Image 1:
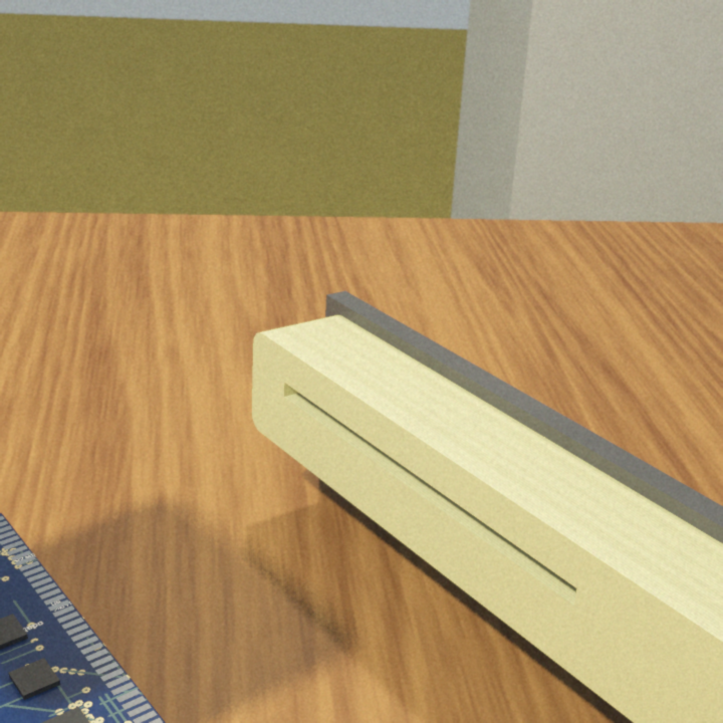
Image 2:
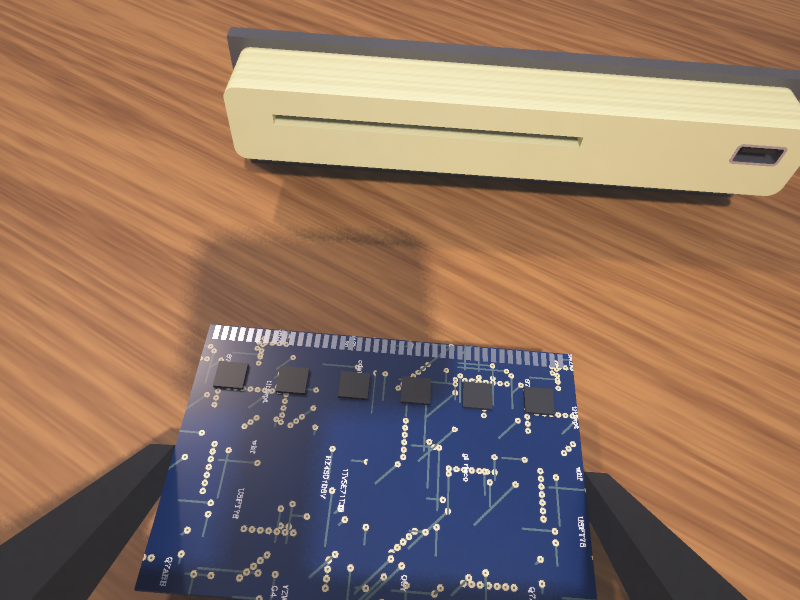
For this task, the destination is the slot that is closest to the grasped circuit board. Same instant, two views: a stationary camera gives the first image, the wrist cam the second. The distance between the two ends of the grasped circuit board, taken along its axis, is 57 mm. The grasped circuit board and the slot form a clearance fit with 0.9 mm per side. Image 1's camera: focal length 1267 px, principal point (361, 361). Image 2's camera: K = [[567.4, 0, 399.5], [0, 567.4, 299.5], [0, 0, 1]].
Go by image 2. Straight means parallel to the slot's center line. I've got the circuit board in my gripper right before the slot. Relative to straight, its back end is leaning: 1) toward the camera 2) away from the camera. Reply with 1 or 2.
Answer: 2

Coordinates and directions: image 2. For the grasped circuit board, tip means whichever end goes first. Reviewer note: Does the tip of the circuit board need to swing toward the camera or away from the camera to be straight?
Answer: The tip needs to swing 5° away from the camera.

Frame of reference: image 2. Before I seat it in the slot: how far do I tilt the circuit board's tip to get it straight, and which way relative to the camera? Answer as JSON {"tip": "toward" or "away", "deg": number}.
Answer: {"tip": "away", "deg": 5}

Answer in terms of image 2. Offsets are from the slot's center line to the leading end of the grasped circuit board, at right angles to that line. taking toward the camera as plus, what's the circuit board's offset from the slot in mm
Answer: -15.0 mm

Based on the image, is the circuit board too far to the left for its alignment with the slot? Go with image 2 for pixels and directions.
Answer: Yes

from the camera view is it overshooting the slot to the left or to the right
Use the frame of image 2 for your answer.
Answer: to the left
